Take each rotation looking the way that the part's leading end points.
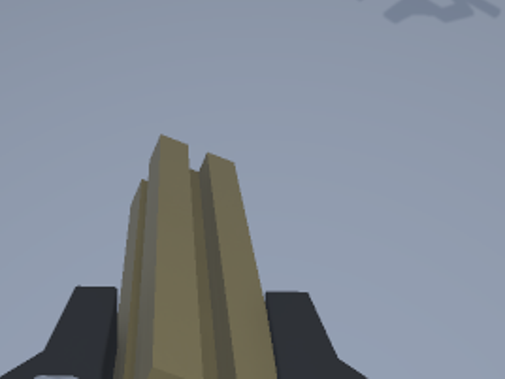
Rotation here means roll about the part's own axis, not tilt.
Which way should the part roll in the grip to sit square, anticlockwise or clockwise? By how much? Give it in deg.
Anticlockwise, 22 degrees
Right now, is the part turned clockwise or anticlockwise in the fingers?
Clockwise
